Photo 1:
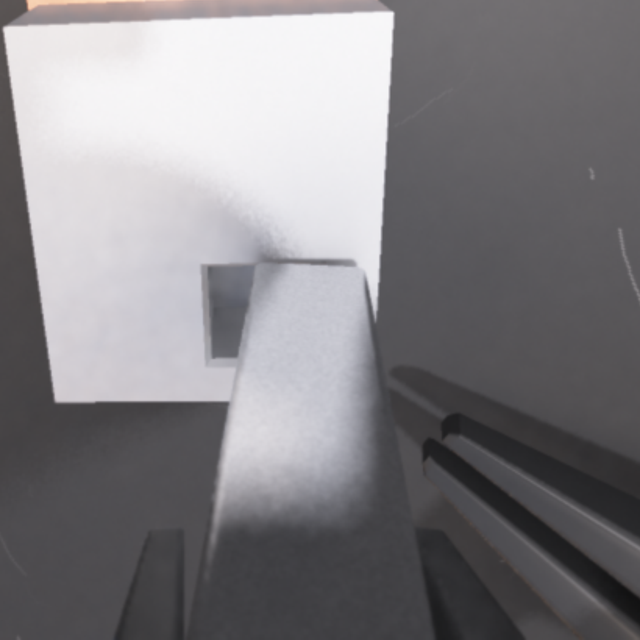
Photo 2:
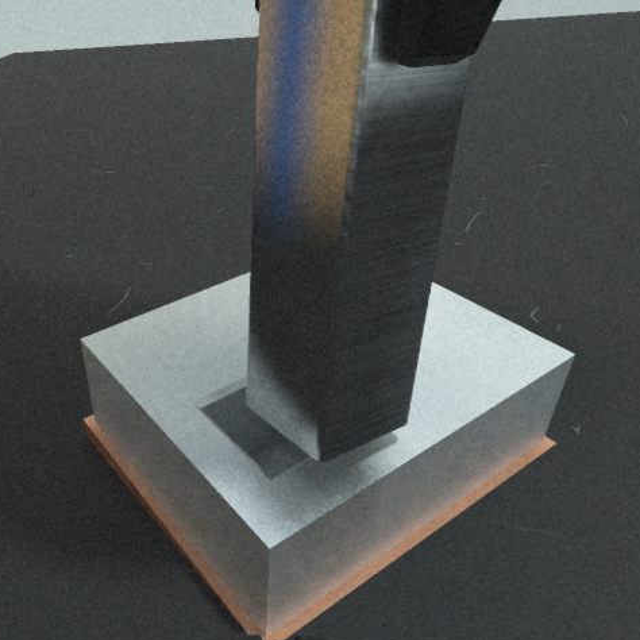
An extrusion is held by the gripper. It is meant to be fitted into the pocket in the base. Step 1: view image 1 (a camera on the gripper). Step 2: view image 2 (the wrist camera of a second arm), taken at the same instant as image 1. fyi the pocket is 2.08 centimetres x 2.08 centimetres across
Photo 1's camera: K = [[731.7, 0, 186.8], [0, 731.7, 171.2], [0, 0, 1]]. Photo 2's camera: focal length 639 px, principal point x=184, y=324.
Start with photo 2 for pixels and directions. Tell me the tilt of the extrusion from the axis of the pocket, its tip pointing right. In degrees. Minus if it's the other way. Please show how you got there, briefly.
Tip at x=324, y=412
50 mm back along its center line: x=356, y=104
If it were straight, that would be at x=354, y=117
The difference has a component of 2.5 px right
At about 7.91 px/mm, that's 2.5 / 7.91 = 0.3 mm
Its tail end leans asin(0.3 / 50) = 0° that way
=> 0

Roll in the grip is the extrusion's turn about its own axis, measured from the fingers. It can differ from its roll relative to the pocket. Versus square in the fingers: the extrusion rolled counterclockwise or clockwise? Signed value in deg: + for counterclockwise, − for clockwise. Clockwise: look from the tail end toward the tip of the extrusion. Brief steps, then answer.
Across its tip, its midline runs from x=286, y=385 to x=368, y=442
Square in the fingers, that would run from x=287, y=385 to x=367, y=442
So it's rolled about 1° counterclockwise
=> 1

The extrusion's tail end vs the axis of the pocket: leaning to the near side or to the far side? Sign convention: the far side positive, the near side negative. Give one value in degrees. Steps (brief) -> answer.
If it were straight, the extrusion would be seen about 47° from end-on
It's seen about 56° from end-on
Its tail end leans 56 - 47 = 9° to the far side, so its tip points to the near side
=> 9

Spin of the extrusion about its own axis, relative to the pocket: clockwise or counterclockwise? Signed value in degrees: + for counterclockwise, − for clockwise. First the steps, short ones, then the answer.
Across its tip, its midline runs from x=286, y=385 to x=368, y=442
Matched to the pocket, that would run from x=285, y=386 to x=369, y=442
So it's rolled about 1° clockwise
=> -1

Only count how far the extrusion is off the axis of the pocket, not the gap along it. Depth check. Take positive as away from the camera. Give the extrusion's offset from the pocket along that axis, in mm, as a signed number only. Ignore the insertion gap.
-3.7

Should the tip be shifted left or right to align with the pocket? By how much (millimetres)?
7.7 mm left

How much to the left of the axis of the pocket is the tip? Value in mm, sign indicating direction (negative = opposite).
-7.7

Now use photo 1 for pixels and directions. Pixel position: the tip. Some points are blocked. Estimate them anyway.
x=308, y=315

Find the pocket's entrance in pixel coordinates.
x=263, y=316

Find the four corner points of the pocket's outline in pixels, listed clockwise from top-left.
x=207, y=269, x=319, y=267, x=317, y=361, x=211, y=362

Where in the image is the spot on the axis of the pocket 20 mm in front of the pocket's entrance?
x=269, y=383

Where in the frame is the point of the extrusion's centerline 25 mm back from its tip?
x=308, y=390

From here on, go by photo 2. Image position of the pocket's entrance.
x=280, y=411

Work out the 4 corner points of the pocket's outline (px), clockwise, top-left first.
x=200, y=403, x=286, y=361, x=363, y=420, x=272, y=473

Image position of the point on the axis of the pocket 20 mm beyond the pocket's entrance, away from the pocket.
x=284, y=321

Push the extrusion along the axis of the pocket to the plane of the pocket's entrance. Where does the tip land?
x=322, y=430

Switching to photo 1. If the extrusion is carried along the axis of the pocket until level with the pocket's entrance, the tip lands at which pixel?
x=306, y=302

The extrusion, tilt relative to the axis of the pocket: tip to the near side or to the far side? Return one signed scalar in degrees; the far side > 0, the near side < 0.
7

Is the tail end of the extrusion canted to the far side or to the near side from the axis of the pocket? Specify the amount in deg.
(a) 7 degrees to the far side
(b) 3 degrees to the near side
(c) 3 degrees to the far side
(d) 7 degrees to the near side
d

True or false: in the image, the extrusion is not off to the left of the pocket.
True

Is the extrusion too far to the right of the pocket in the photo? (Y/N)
Y
